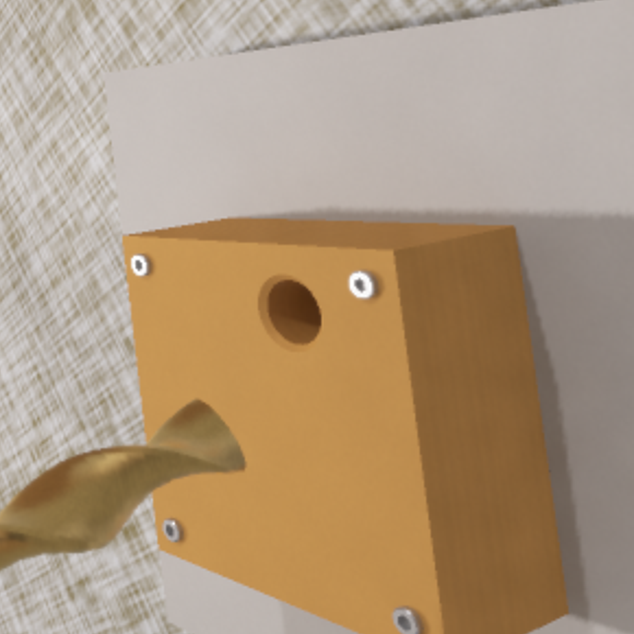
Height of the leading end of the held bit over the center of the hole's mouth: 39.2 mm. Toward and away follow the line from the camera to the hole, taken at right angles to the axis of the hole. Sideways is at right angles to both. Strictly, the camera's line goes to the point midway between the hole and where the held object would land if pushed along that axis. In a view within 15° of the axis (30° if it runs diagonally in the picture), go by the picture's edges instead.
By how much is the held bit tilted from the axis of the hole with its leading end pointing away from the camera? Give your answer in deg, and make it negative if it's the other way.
+3

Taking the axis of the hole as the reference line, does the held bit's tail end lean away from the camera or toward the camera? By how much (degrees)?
Toward, 3 degrees

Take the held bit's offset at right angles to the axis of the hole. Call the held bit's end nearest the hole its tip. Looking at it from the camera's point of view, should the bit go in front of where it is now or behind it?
behind

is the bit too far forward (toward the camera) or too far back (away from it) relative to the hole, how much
too far forward, 17 mm
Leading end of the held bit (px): (218, 434)
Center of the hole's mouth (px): (289, 313)
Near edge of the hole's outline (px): (313, 305)
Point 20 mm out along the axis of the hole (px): (202, 333)
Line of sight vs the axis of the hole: 43 degrees
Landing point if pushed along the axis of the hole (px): (406, 380)
